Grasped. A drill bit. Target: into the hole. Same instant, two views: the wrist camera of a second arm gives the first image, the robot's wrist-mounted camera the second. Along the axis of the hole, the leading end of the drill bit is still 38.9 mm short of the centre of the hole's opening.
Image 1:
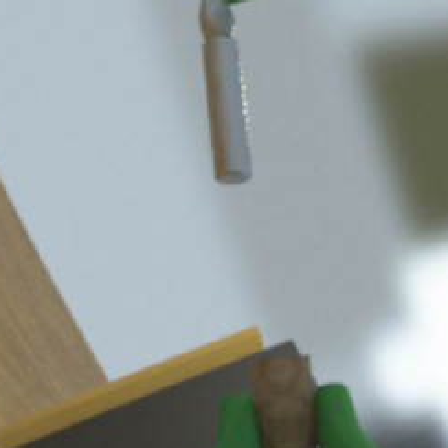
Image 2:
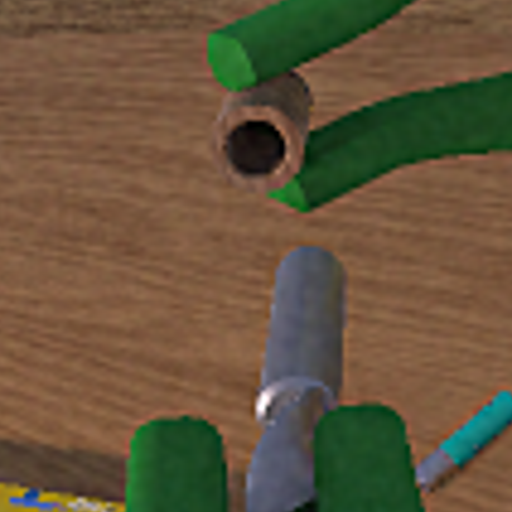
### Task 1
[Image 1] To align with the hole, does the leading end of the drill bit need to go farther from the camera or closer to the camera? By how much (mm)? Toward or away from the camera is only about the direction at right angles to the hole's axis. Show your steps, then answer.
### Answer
Image 1: leading end at (234, 180), hole at (280, 357)
Image 2: leading end at (311, 276), hole at (256, 149)
Let g be the gap along the axis, d the offset away from image 1's camera, and s the offset to the right in image 1
s ≈ -6.0 mm
In image 1 it looks 39.0 mm out along the axis: 1.0 g - 0.01 d = 39.0
In image 2 it looks 9.9 mm across the axis (right is positive): -0.81 d - 0.59 s = 9.9
Solving: g = 38.9 mm, d = -7.9 mm
Final answer: farther, 7.9 mm
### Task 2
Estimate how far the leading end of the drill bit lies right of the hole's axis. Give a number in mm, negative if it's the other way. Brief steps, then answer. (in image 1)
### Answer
Leading end at (234, 180), hole at (280, 357)
Gap along the axis ≈ 38.9 mm
Pushed straight in, it lands at (252, 360)
Its miss has a component of 27.9 px left
Scale that way ≈ 4.67 px/mm
Offset = 27.9 / 4.67 = 6.0 mm
Final answer: -6.0
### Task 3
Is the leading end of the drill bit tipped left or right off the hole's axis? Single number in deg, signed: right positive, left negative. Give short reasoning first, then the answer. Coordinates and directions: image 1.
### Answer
Leading end at (234, 180)
30 mm back along its center line: (221, 60)
If it were straight, that would be at (222, 61)
The difference has a component of 0.4 px left
At about 4.43 px/mm, that's 0.4 / 4.43 = 0.1 mm
Its back end leans asin(0.1 / 30) = 0° that way
Final answer: 0
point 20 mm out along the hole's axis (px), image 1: (270, 268)
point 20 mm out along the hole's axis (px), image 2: (244, 198)
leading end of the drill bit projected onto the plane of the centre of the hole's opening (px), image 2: (324, 168)
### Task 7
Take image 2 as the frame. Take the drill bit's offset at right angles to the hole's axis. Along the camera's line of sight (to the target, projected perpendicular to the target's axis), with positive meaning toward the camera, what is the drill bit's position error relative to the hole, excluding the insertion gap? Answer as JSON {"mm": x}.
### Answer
{"mm": -0.8}
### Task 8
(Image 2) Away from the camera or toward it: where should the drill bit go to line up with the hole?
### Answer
Toward it
